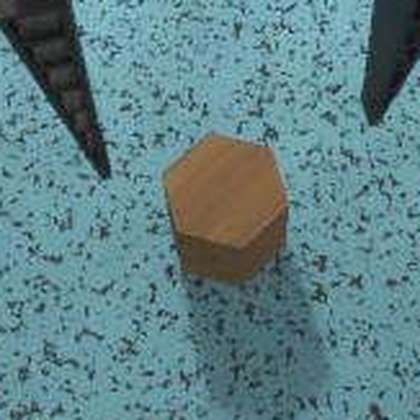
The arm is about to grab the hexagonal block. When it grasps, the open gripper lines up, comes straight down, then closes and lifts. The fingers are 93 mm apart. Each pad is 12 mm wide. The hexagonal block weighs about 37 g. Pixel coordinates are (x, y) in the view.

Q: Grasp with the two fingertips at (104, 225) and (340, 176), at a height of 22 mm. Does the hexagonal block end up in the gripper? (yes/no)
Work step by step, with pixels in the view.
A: Way in: clear.
The fingers overlap it by 18 mm from their tips.
Width at the pads: 42 mm
Once gripped, the pads press on it head-on.
Weight: about 37 g
Center of mass: (225, 210), 4 mm horizontally from the middle of where it's gripped
The pads can hold that.
Answer: yes
